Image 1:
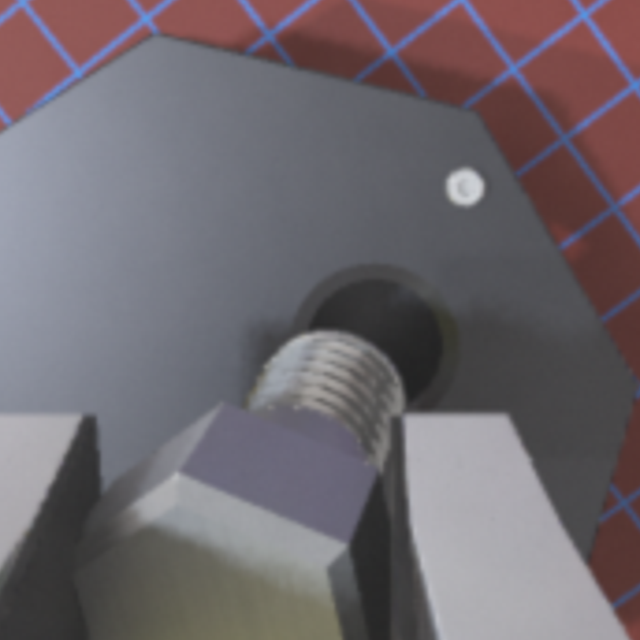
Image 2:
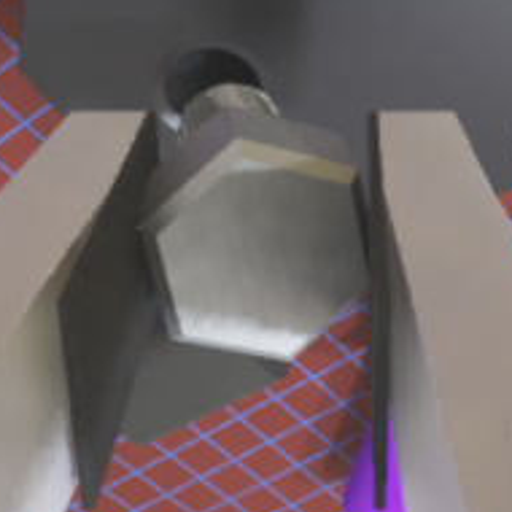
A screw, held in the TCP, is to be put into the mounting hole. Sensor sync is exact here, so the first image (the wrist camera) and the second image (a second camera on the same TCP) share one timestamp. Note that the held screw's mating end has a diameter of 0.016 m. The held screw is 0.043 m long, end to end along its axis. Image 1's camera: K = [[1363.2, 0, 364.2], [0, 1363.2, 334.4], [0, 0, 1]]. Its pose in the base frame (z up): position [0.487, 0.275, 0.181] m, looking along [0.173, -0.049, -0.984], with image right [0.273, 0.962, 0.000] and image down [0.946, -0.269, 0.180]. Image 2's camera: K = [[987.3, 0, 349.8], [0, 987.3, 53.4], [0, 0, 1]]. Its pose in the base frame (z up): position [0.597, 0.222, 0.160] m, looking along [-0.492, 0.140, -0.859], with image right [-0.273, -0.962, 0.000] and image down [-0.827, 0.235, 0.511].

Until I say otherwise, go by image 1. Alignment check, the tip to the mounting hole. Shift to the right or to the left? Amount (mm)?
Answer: right, 4 mm

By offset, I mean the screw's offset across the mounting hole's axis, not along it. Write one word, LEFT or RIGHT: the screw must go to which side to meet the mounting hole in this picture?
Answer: RIGHT

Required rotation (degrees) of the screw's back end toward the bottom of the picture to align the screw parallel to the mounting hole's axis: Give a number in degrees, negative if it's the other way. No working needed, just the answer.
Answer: -15

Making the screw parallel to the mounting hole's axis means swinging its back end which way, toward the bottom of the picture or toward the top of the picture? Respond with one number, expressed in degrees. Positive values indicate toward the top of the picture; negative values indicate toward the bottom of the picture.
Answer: 15

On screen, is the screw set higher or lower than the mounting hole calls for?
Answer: lower

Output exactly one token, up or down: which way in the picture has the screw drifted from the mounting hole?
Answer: down

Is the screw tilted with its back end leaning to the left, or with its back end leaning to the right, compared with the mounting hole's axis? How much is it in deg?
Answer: left, 12 deg

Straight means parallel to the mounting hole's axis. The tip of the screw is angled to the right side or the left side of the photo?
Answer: It is angled to the right side.

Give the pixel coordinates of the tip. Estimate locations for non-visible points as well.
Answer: (335,393)

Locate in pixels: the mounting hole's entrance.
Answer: (374,348)

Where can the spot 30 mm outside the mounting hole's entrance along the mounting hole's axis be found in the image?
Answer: (376,406)

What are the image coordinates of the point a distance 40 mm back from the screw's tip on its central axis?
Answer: (223,615)

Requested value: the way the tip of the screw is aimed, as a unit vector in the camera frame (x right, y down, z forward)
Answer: [0.21, -0.42, 0.88]

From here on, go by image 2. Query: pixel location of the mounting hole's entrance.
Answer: (212,92)

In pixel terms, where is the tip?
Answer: (228,131)

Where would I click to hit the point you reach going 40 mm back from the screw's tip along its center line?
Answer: (263,249)

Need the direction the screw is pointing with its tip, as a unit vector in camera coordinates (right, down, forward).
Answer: [-0.21, -0.26, 0.94]

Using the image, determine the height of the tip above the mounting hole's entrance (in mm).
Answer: 14 mm

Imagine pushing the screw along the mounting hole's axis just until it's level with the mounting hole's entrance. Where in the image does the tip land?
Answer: (238,81)

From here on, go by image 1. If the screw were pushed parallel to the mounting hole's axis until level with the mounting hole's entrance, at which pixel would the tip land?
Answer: (338,366)

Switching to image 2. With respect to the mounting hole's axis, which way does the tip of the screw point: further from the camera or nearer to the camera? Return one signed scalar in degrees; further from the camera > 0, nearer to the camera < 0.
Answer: 18

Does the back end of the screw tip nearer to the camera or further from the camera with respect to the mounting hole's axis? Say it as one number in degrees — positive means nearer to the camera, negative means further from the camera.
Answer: 18
